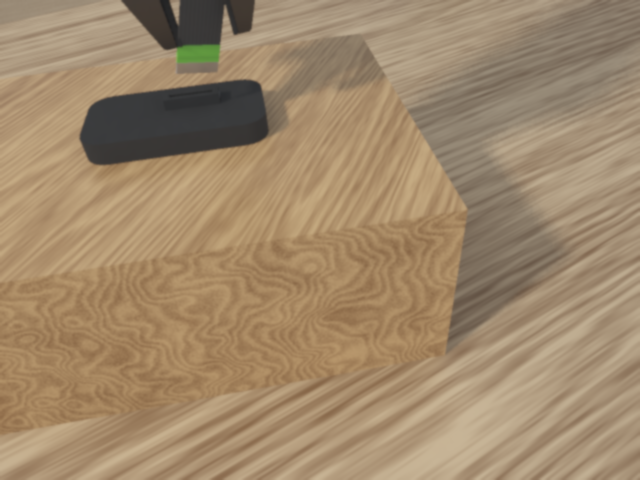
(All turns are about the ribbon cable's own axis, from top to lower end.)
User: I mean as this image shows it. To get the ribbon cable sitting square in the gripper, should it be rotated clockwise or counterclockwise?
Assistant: Clockwise
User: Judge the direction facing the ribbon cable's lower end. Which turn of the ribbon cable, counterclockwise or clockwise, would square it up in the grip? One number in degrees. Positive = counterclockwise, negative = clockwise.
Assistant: 17
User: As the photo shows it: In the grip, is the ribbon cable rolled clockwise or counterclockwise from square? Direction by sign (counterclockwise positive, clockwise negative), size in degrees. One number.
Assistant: 17
